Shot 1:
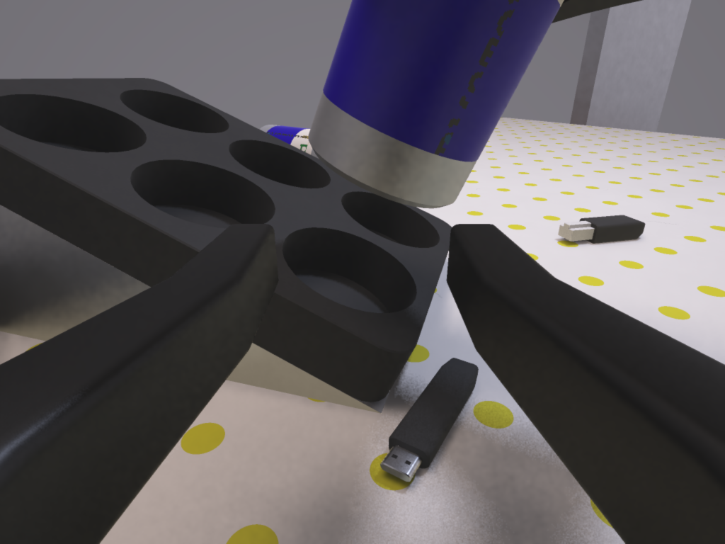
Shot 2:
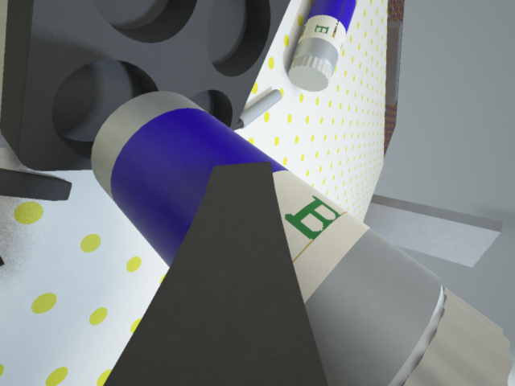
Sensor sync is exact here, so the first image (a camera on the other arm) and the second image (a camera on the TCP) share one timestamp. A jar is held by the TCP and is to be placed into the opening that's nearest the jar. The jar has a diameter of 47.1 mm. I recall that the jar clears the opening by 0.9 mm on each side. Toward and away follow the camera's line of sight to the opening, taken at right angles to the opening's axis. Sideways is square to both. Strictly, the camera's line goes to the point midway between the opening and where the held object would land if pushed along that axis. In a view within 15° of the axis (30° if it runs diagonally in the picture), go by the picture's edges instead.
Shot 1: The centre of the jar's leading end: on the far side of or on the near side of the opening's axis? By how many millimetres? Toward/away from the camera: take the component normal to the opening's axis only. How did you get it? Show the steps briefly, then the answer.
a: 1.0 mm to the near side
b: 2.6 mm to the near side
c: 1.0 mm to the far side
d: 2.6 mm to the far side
Shot 1: leading end at x=381, y=170, opening at x=351, y=265
Shot 2: leading end at x=153, y=147, opening at x=114, y=115
Let g be the gap along the axis, d the offset away from shot 1's camera, and s the offset to the right in shot 1
s ≈ -3.2 mm
In shot 1 it looks 29.6 mm out along the axis: 0.88 g + 0.48 d + 0.01 s = 29.6
In shot 2 it looks -0.6 mm across the axis (down is positive): -0.67 d + 0.74 s = -0.6
Solving: g = 35.1 mm, d = -2.6 mm
Answer: b

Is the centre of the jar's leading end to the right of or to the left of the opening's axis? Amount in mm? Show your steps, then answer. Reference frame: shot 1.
Leading end at x=381, y=170, opening at x=351, y=265
Gap along the axis ≈ 35.2 mm
Pushed straight in, it lands at x=341, y=265
Its miss has a component of 9.6 px left
Scale that way ≈ 2.94 px/mm
Offset = 9.6 / 2.94 = 3.3 mm
Answer: left, 3.3 mm

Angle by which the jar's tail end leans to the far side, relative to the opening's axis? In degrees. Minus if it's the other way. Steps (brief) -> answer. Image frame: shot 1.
If it were straight, the jar would be seen about 74° from end-on
It's seen about 74° from end-on
Its tail end leans 74 - 74 = 0°
Answer: 0

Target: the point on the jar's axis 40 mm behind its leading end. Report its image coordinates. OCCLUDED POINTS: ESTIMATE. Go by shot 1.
x=442, y=28

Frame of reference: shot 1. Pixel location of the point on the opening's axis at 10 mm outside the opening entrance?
x=362, y=241

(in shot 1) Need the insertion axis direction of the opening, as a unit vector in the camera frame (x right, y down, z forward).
[-0.36, 0.80, 0.48]

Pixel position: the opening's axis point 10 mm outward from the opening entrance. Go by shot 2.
x=125, y=125

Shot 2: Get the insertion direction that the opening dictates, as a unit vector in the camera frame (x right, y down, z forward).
[-0.72, -0.57, 0.41]

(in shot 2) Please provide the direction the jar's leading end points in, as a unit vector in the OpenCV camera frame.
[-0.71, -0.57, 0.41]

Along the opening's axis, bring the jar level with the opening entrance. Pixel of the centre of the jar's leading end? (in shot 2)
x=109, y=108
